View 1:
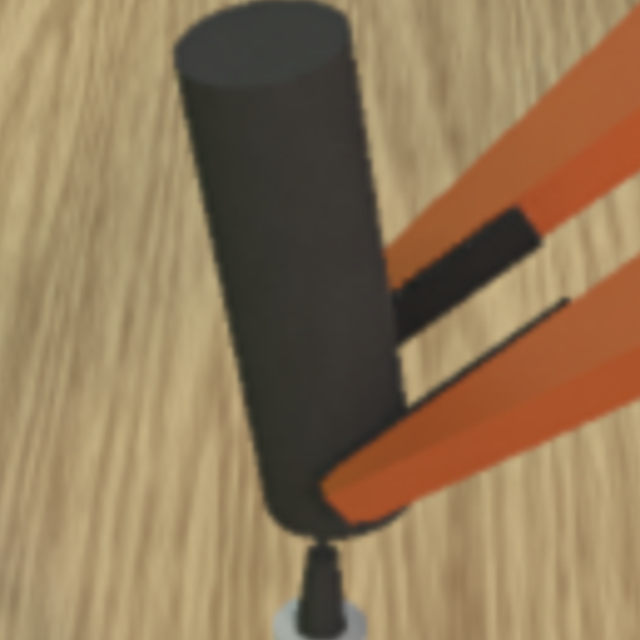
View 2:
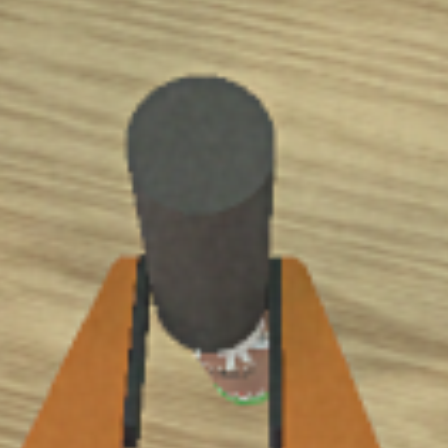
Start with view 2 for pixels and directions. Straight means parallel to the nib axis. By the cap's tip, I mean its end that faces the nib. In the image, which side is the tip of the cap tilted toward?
Left
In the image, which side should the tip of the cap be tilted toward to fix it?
Right
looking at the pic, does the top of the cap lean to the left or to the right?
right
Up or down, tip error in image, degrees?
Down 9.3°
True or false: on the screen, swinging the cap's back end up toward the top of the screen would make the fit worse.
True
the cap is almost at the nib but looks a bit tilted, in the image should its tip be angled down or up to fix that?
its tip should be angled up.
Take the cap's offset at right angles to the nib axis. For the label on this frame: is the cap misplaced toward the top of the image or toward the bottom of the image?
Bottom
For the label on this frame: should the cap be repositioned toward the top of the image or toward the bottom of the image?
Top
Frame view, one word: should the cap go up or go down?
up
